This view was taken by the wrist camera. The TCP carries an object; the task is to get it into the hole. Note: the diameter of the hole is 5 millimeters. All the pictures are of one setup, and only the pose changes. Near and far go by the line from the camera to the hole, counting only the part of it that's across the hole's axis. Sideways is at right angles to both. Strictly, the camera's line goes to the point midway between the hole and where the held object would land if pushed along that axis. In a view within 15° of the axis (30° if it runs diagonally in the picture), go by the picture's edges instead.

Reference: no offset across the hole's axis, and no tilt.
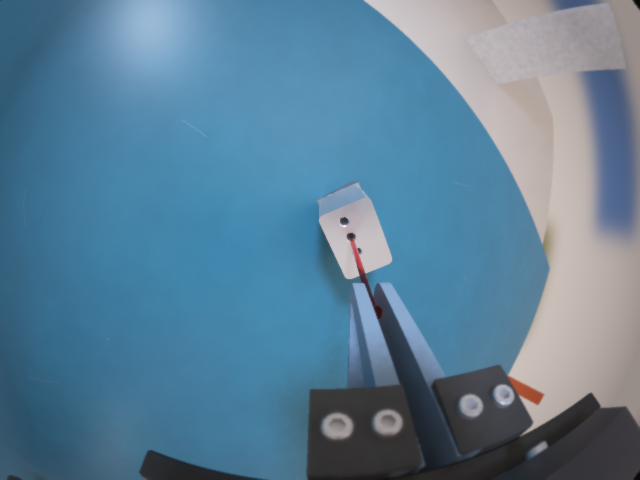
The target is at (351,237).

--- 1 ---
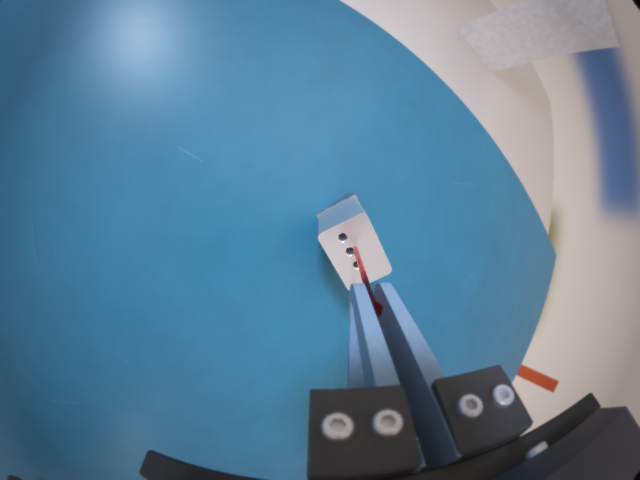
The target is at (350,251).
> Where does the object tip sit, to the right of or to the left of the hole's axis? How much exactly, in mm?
3.5 mm right
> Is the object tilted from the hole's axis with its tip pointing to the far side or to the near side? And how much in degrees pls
5.9° to the far side
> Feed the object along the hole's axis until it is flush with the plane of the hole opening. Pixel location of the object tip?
(354,244)

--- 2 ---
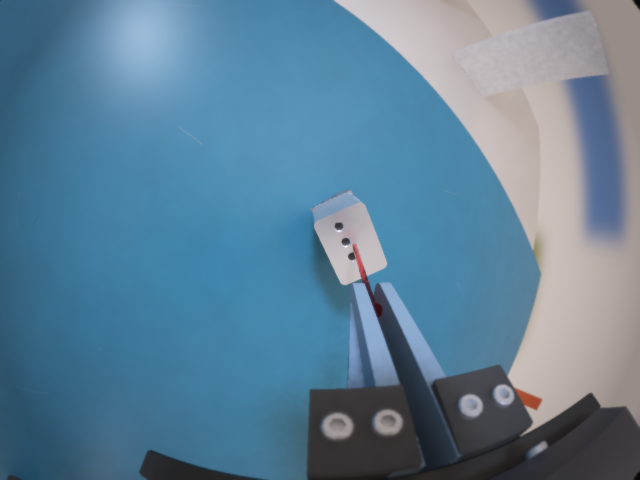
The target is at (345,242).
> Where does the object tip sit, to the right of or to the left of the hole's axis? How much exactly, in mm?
3.9 mm right
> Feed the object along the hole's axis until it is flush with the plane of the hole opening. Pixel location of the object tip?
(353,242)

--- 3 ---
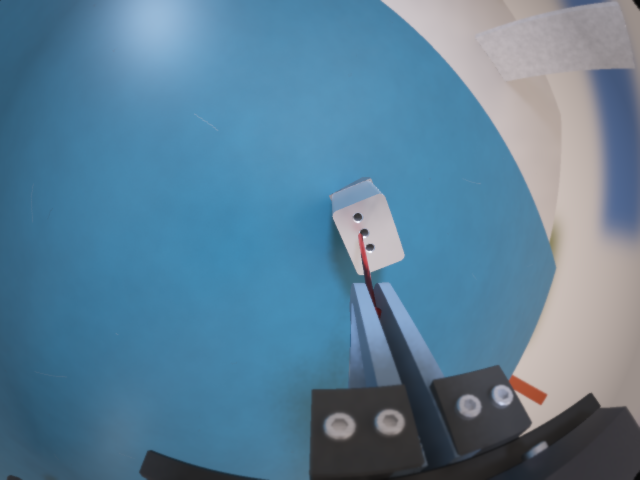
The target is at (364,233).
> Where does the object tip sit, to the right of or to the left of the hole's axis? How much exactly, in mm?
2.6 mm left
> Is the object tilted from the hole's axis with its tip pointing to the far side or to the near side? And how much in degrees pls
0.7° to the near side
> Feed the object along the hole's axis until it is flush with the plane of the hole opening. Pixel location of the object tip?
(359,232)

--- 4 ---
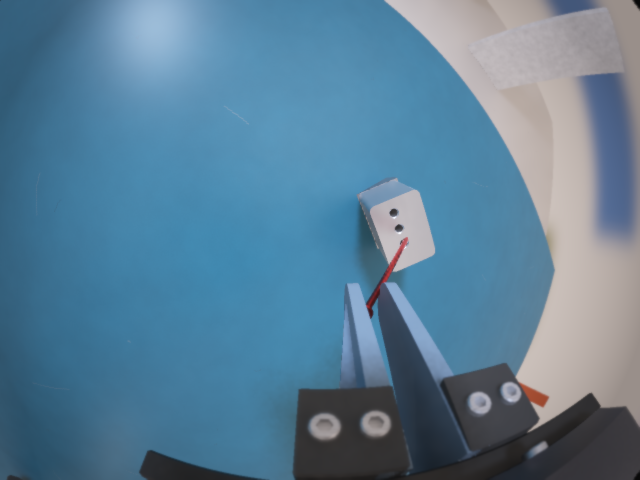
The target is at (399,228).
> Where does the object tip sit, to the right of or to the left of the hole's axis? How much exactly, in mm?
2.8 mm right
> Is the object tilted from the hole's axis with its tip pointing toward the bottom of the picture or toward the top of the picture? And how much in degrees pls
5.1° up
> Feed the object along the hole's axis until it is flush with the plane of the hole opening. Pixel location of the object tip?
(403,232)

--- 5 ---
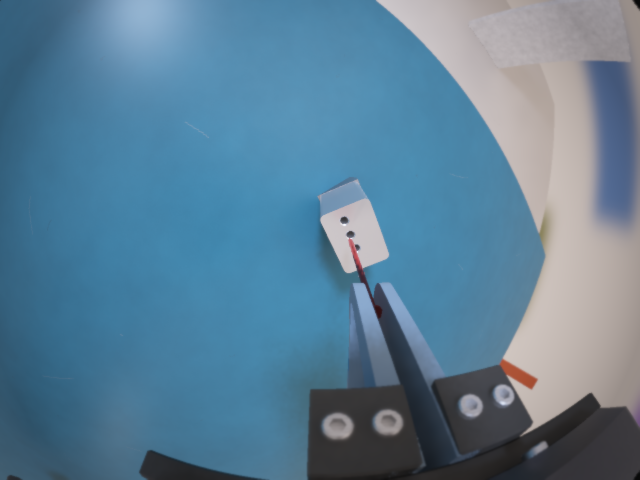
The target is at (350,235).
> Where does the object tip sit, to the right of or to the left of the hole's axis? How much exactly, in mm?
1.1 mm left
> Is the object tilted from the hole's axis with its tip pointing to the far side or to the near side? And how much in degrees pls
5.0° to the far side
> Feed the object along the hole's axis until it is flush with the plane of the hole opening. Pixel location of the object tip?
(347,231)

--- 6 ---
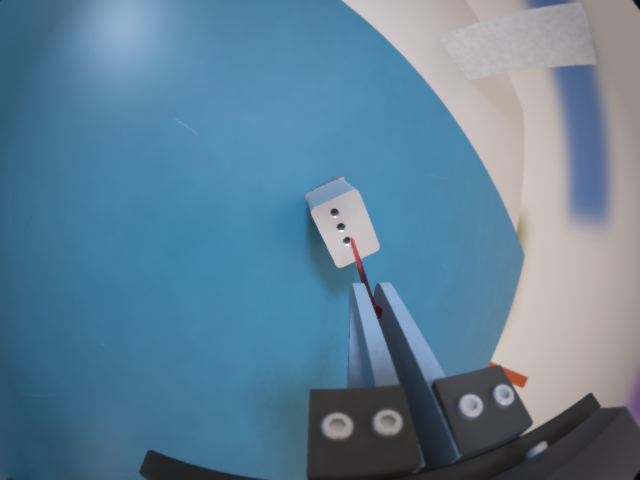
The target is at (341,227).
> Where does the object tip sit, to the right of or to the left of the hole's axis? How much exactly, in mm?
2.0 mm right
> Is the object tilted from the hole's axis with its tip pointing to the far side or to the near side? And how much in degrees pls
3.6° to the far side
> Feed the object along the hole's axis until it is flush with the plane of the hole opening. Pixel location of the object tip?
(346,230)

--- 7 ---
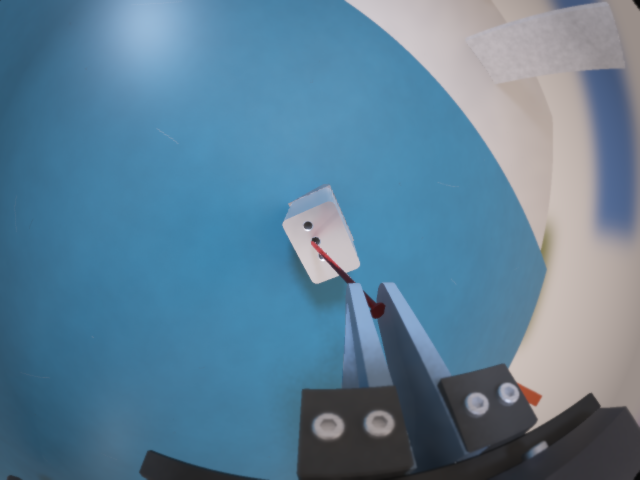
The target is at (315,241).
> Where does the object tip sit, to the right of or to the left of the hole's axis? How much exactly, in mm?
2.6 mm left
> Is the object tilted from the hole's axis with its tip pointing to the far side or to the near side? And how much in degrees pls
2.6° to the far side
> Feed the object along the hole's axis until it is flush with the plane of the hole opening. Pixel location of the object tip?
(311,239)
